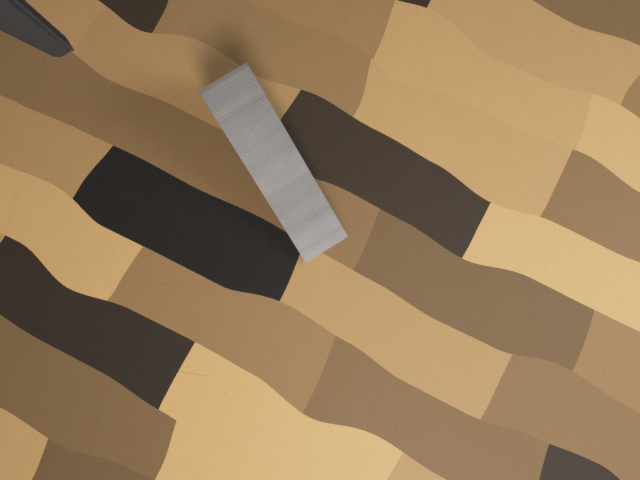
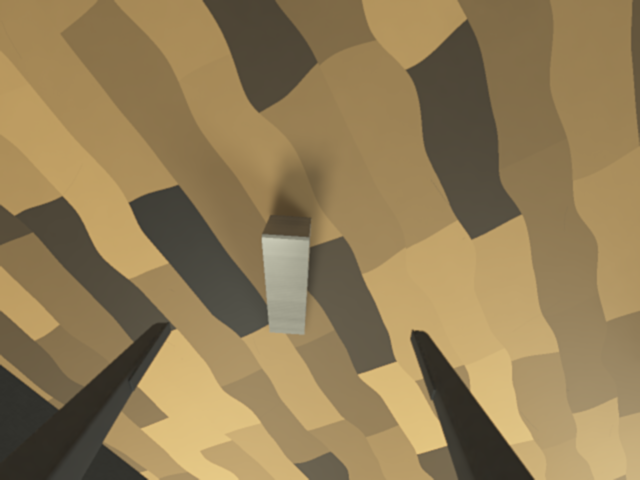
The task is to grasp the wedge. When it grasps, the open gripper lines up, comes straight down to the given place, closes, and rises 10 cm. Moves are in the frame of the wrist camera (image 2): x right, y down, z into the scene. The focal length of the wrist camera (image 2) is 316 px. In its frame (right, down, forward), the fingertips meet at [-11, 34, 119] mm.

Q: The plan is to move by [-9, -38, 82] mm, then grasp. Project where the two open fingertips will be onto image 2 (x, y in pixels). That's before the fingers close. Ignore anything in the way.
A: [217, 232] and [359, 236]

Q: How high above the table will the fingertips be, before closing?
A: 9 mm

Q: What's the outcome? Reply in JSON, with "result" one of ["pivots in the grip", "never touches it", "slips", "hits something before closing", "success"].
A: {"result": "success"}

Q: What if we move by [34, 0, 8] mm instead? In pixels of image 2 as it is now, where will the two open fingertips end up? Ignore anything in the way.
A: [264, 321] and [489, 328]

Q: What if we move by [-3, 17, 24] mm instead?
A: [188, 349] and [387, 355]
